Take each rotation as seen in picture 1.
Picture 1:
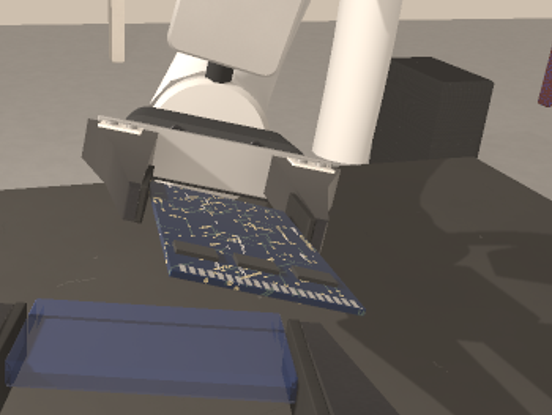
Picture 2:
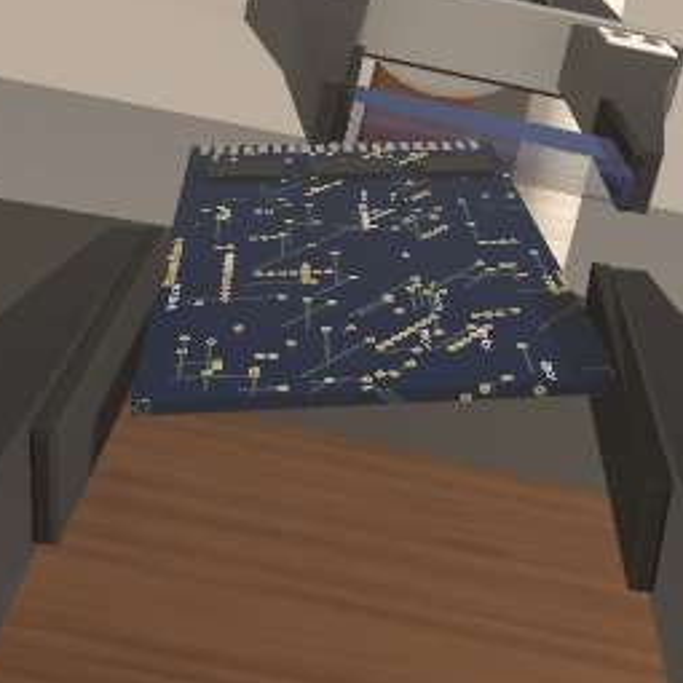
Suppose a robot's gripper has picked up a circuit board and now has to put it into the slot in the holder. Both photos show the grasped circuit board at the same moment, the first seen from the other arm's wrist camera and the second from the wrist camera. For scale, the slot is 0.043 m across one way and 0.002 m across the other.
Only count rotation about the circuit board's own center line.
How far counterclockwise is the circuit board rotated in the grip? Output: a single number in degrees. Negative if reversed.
-4
